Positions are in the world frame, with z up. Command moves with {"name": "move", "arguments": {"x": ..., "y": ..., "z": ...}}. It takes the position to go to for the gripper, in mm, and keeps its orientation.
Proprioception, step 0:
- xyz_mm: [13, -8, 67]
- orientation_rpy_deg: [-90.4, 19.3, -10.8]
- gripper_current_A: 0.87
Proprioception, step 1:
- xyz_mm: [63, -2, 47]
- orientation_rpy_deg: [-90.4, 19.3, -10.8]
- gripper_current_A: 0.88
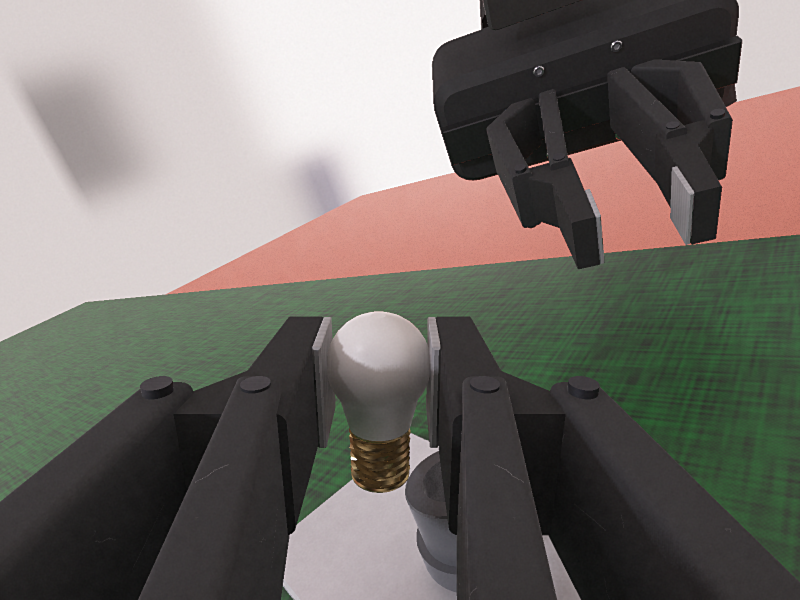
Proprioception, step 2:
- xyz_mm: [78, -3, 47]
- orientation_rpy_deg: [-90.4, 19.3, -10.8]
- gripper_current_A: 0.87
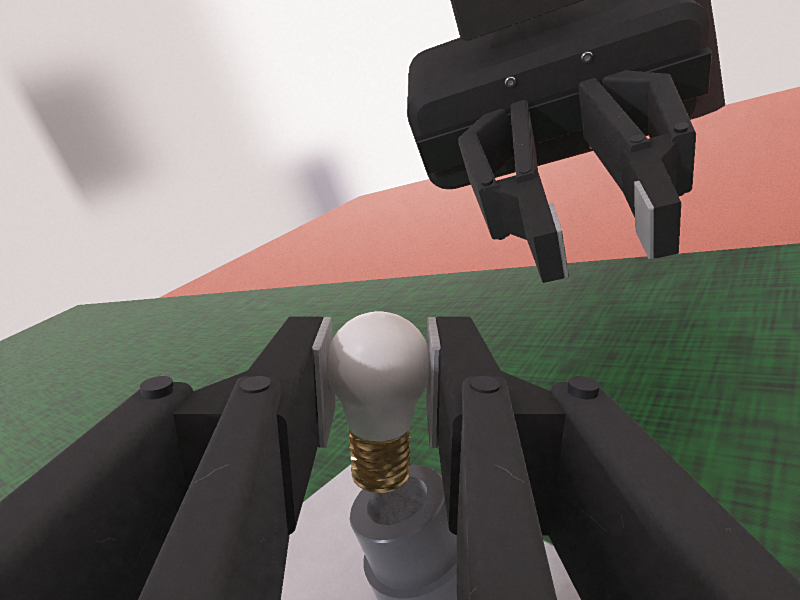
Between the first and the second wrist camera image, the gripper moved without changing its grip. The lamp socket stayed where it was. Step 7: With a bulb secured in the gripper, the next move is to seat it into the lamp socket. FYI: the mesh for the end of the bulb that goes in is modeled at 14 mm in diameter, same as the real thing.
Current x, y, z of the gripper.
[78, -3, 47]
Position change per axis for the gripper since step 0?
[65, 5, -20]
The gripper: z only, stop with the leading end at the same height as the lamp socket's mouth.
{"name": "move", "arguments": {"x": 78, "y": -3, "z": 39}}
